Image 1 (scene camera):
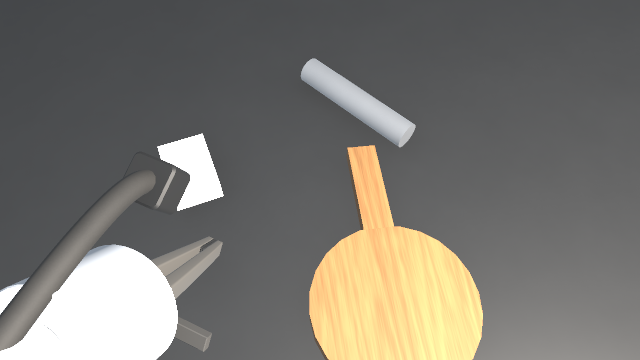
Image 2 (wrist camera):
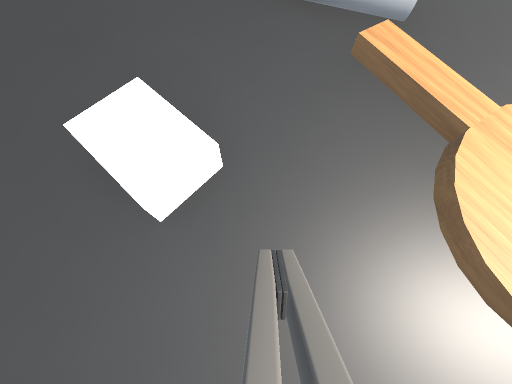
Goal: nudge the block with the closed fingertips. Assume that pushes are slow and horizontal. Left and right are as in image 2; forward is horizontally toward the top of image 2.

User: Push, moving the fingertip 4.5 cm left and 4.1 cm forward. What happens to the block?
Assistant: It slides along with almost no turn.
